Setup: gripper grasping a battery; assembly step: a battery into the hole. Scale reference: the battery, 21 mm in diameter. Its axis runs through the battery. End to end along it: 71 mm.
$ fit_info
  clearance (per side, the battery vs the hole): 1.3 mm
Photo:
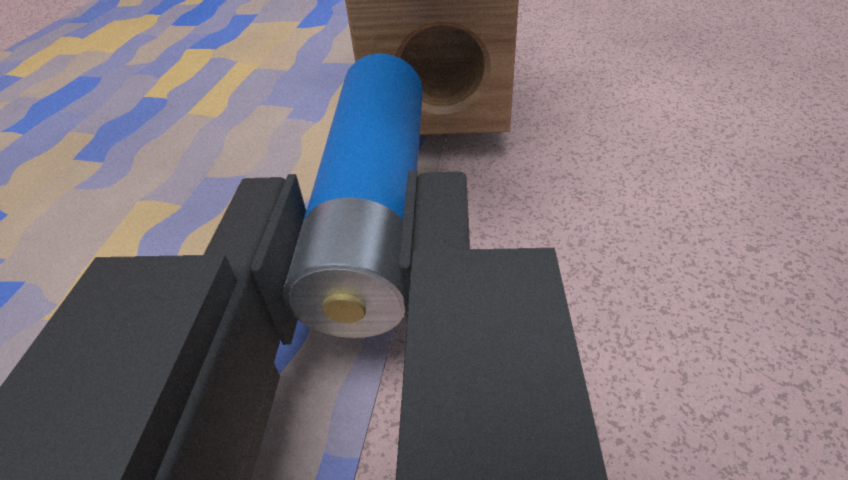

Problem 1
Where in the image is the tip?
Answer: [383, 90]
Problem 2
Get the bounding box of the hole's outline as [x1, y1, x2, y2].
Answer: [399, 27, 484, 109]
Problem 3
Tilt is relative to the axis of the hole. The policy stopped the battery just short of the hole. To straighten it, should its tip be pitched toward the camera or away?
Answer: Its tip should be pitched away from the camera.
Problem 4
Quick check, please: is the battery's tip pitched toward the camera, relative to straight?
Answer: Yes
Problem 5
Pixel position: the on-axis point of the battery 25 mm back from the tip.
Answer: [373, 147]
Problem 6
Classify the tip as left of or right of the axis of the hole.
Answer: Left
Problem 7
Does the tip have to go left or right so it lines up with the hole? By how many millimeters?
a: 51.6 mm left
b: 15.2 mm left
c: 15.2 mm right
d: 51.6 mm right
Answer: c
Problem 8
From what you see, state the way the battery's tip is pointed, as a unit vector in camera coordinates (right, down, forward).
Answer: [0.04, -0.72, 0.69]
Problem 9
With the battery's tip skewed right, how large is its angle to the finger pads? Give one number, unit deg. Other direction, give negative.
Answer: 0
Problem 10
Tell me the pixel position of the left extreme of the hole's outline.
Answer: [399, 65]
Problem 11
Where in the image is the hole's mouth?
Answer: [441, 70]
